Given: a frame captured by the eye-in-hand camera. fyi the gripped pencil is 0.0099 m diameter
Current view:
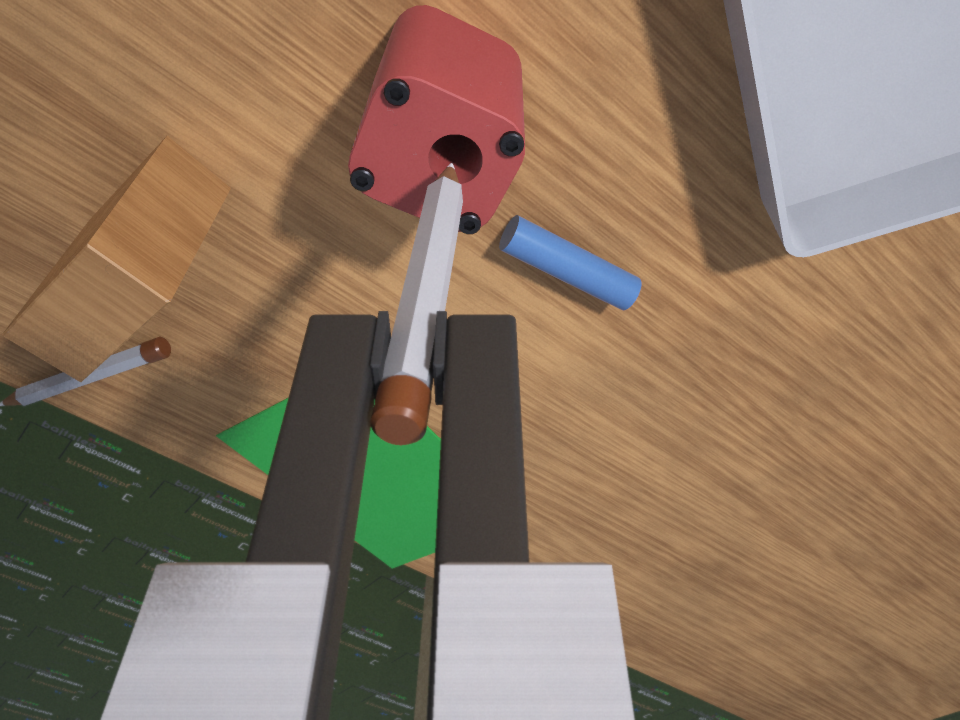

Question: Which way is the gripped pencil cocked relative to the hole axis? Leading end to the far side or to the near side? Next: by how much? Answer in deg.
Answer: 0 deg
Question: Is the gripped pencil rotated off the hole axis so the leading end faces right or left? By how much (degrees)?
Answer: Right, 3 deg
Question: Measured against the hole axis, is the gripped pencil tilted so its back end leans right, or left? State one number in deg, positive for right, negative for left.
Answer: -3
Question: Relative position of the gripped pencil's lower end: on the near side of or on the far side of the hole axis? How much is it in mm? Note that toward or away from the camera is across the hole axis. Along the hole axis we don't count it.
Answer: Near side, 1.1 mm
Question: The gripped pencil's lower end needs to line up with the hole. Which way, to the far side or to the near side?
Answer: Far side
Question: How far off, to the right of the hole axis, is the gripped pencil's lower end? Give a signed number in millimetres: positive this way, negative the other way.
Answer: -1.0
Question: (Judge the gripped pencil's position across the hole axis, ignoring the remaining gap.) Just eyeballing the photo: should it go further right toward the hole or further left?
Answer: It should go further right.
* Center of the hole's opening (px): (455, 159)
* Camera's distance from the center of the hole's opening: 21.5 cm
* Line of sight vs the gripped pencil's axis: 28 deg
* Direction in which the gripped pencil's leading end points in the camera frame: [0.07, -0.66, 0.74]
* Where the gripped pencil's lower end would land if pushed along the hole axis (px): (452, 155)
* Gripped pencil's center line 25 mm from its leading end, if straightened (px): (446, 213)
